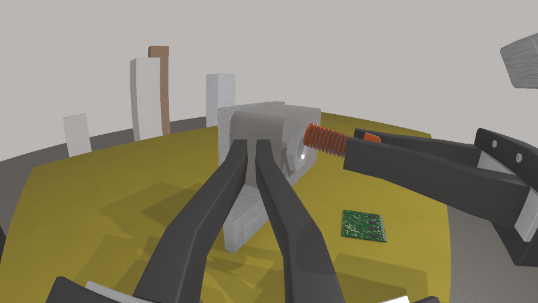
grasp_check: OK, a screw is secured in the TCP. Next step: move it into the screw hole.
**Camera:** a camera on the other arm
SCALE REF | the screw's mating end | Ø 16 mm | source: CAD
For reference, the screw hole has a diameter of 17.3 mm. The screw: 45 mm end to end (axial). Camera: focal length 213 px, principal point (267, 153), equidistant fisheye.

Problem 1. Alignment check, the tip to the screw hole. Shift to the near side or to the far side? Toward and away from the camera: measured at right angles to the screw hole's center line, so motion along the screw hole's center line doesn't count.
Far side

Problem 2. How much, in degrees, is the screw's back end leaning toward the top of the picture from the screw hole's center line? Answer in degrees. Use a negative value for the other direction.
-8

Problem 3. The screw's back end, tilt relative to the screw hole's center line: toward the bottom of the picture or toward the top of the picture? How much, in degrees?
Down, 8°

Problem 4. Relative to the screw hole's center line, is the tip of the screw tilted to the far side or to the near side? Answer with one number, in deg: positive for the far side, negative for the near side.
-3
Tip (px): (307, 134)
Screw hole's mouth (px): (302, 148)
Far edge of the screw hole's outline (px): (305, 149)
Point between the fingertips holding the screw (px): (350, 145)
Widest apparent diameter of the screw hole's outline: 23 px
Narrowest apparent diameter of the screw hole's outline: 7 px
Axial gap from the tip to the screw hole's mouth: 9.4 mm
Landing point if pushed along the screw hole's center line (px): (294, 131)
